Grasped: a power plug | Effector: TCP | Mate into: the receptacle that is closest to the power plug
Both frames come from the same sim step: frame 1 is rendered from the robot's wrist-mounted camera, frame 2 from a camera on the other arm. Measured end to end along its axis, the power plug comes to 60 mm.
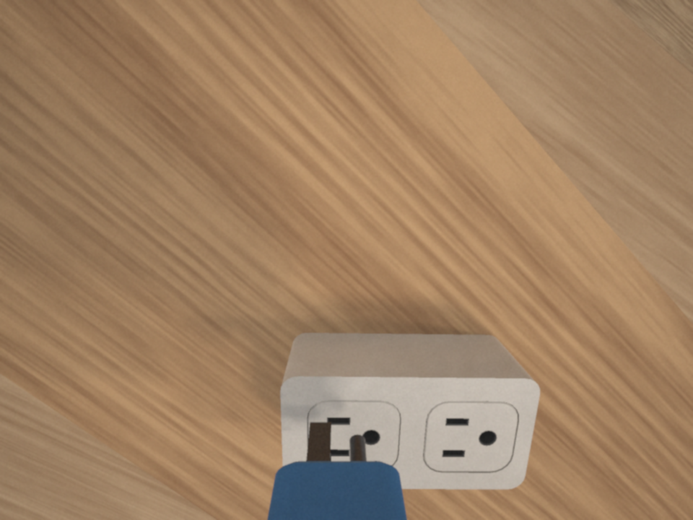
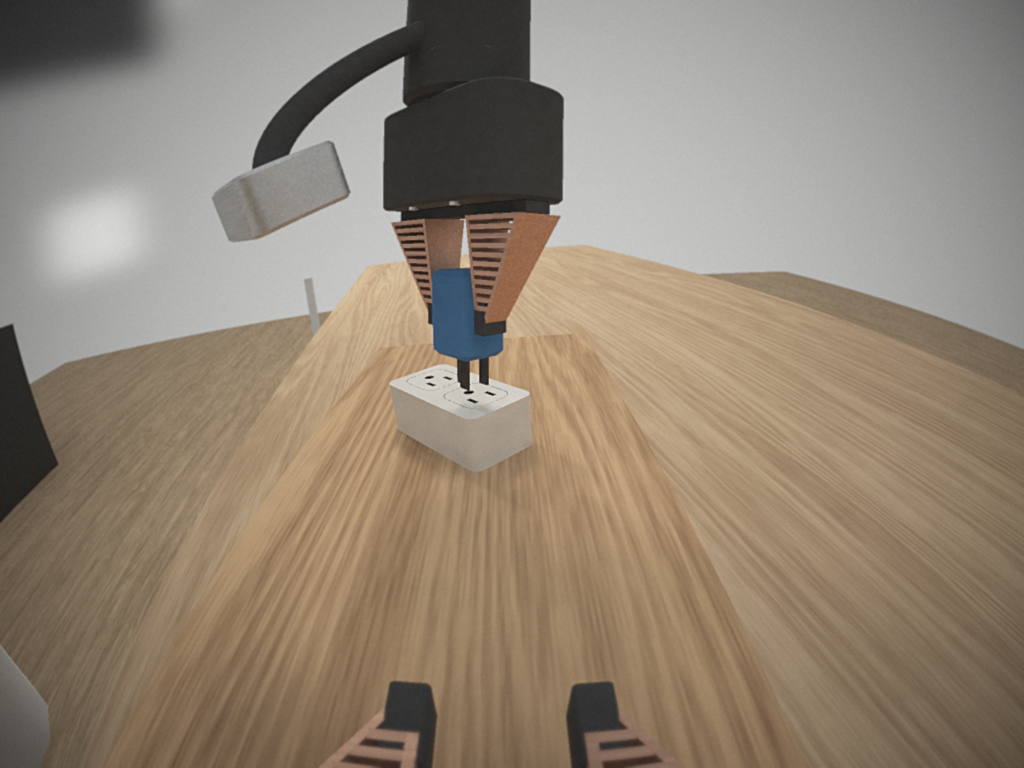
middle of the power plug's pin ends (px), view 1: (337, 439)
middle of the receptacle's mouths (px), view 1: (353, 437)
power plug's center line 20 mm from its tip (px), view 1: (337, 504)
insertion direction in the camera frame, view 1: [-0.01, -0.26, 0.97]
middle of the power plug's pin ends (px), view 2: (468, 384)
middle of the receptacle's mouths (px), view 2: (475, 394)
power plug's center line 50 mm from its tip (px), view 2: (467, 289)
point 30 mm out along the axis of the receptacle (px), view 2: (470, 342)
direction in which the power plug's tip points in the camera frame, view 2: [-0.01, 0.96, 0.29]
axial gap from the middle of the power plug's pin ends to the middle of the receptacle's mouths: 9.9 mm
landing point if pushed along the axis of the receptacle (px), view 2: (470, 401)
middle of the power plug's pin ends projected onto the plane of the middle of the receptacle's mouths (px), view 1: (338, 417)
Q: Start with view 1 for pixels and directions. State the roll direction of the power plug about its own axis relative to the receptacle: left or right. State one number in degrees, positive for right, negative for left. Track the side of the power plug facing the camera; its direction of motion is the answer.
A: 0
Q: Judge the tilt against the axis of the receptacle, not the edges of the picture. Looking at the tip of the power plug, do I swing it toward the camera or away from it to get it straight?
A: Away
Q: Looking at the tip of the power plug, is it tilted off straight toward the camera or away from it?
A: Toward
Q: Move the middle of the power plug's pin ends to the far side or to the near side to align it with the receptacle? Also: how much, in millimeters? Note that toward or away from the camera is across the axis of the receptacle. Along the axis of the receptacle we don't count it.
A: far side, 8.1 mm
